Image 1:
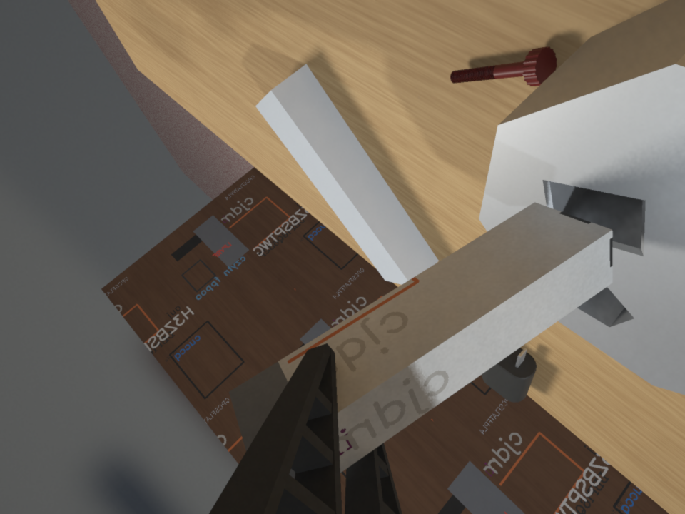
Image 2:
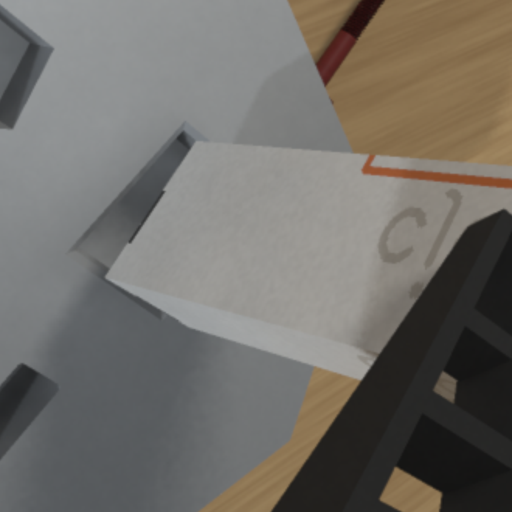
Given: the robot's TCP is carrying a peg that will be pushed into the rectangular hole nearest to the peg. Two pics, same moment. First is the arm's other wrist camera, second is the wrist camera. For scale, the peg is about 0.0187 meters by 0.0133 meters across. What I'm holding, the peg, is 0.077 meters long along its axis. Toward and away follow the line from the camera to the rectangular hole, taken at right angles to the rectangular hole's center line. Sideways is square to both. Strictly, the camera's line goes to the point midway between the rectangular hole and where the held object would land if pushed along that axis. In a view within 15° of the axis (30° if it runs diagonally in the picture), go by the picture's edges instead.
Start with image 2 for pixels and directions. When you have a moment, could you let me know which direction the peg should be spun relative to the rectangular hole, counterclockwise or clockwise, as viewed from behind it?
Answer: Clockwise

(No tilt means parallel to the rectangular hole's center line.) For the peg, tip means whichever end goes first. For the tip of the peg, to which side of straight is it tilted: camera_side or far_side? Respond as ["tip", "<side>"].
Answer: ["tip", "camera_side"]

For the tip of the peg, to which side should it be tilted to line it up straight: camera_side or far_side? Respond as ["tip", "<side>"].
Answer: ["tip", "far_side"]

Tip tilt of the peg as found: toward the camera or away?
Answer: As found, the tip is tilted 8° toward the camera.

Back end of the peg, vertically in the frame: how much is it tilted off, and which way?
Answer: 10°, up

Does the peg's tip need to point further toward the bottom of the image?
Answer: No

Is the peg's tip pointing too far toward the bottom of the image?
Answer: Yes
